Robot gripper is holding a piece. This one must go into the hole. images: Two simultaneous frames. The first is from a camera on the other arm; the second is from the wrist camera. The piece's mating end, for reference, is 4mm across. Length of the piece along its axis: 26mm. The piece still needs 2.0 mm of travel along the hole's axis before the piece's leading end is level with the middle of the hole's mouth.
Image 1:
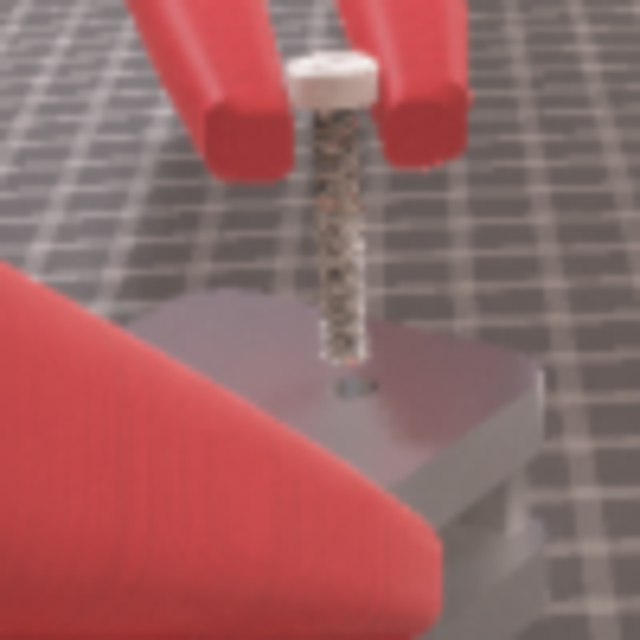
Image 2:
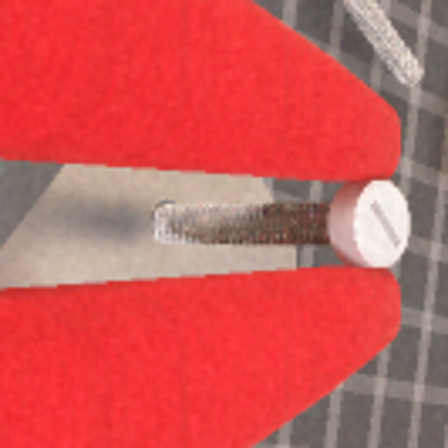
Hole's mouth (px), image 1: (352, 388)
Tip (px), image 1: (345, 357)
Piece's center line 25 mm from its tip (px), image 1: (331, 77)
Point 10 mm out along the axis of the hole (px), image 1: (344, 281)
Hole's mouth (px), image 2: (166, 221)
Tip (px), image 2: (166, 224)
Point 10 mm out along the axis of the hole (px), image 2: (247, 224)
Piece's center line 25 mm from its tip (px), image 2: (374, 224)
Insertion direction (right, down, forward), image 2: [-0.85, -0.03, 0.53]
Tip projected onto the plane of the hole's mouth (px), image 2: (151, 223)
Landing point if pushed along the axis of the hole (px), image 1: (346, 377)
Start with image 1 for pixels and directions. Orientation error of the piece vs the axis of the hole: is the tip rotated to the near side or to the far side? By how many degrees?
Near side, 4.6°
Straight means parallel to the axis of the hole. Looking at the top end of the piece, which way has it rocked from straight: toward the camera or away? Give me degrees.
Away from the camera, 4.6°
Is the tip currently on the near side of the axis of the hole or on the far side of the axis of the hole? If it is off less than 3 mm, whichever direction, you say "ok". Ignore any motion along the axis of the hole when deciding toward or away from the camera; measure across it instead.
ok
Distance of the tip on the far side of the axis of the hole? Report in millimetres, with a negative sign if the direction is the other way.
2
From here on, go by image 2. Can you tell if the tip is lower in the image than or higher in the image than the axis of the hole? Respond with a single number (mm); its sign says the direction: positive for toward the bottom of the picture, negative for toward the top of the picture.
0
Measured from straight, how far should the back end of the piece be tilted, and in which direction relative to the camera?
4.5°, away from the camera
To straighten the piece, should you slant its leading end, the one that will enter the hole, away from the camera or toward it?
toward
